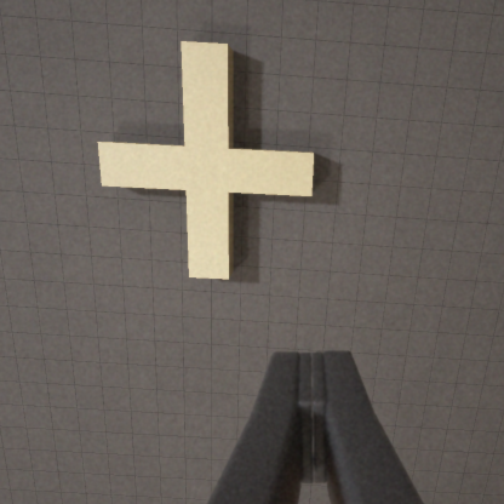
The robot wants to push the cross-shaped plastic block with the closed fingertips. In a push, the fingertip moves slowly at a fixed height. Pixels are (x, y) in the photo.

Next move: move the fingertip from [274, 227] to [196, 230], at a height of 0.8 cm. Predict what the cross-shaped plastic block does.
It slides, and turns clockwise by about 25° (seen from above).
